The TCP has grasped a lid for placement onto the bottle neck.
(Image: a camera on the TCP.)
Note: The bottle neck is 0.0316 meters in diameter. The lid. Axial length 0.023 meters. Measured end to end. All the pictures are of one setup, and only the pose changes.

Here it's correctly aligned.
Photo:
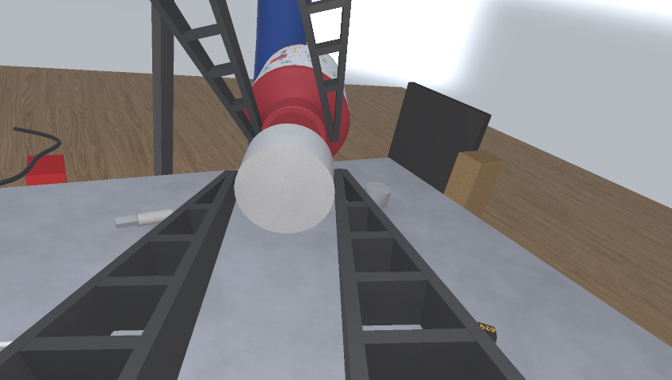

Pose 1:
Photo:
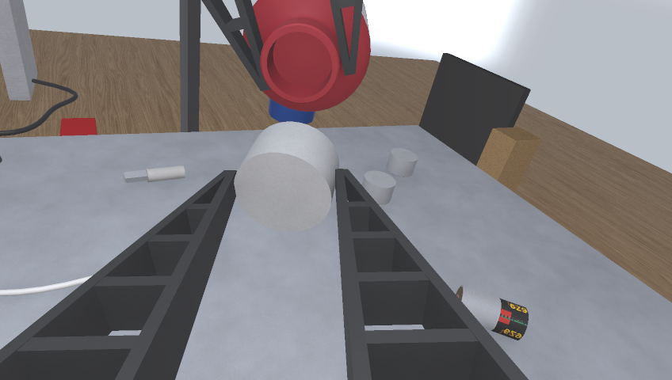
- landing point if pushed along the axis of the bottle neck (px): (299, 145)

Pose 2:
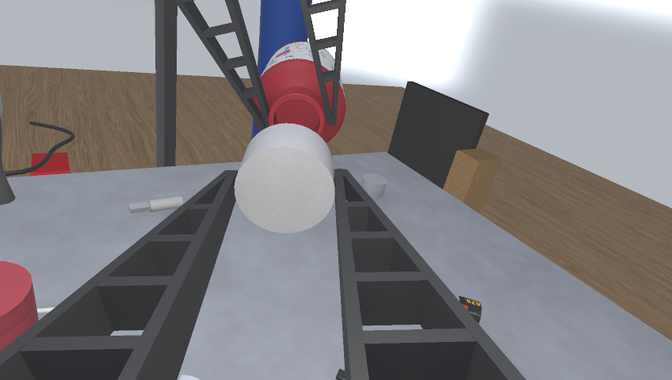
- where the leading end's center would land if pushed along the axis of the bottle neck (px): (296, 116)
